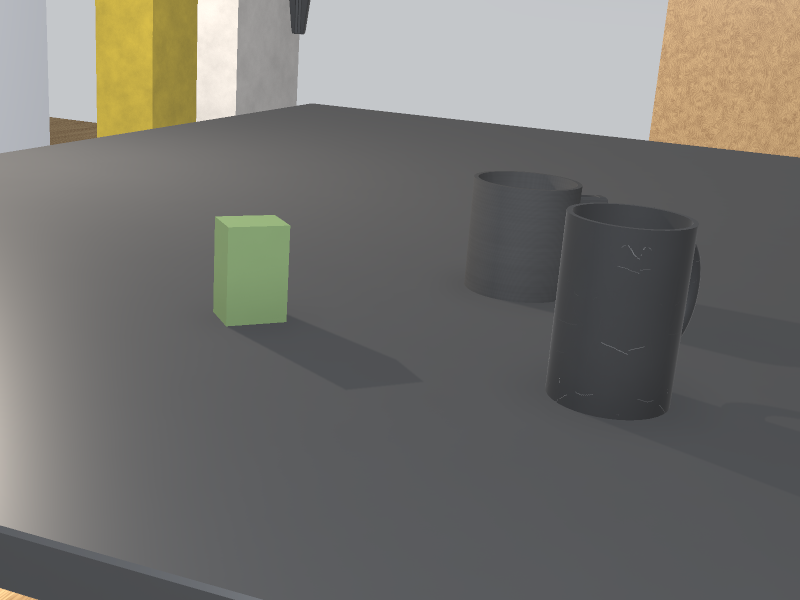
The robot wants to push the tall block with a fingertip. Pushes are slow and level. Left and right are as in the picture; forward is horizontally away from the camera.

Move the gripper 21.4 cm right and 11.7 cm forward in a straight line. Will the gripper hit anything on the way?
No
